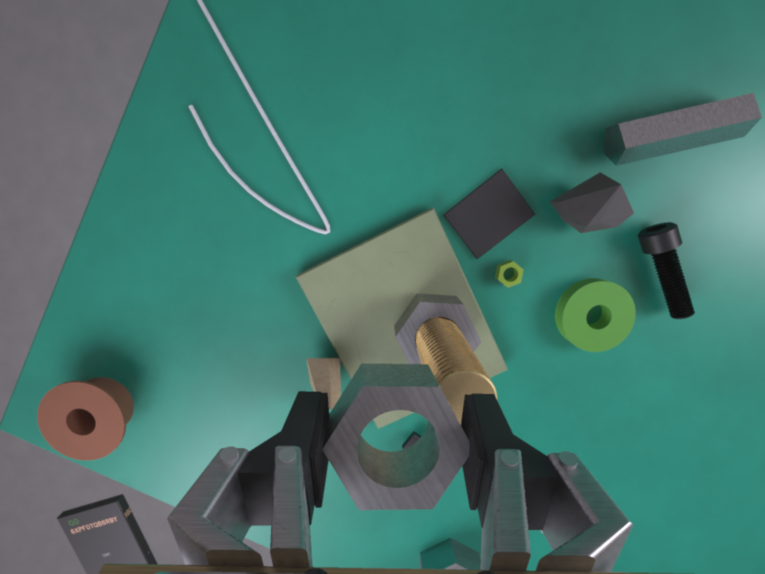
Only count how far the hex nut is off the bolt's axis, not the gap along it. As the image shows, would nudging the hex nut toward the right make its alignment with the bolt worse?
No
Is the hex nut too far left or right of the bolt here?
left
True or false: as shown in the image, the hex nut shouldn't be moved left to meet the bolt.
True
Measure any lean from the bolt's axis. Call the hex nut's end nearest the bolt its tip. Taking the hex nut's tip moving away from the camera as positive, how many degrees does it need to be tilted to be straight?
-2°
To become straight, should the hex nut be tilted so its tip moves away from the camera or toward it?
It should be tilted so its tip moves toward the camera.
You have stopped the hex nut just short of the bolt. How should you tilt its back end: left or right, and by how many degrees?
Left, 4°
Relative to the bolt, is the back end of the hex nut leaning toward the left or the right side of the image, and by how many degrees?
Toward the right side, 4 degrees
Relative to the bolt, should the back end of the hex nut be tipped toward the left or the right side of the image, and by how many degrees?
Toward the left side, 4 degrees
